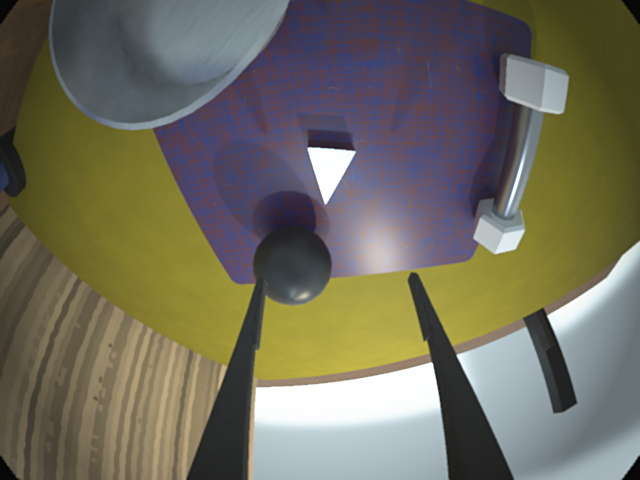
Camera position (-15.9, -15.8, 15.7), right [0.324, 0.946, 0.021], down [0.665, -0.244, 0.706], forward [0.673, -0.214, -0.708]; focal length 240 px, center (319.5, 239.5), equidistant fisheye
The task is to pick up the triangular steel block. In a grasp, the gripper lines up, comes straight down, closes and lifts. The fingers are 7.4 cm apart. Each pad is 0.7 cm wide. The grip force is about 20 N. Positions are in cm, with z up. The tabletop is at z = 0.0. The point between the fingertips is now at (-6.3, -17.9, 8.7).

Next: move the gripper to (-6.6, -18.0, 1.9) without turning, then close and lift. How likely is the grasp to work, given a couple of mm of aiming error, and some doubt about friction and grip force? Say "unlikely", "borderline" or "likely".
unlikely
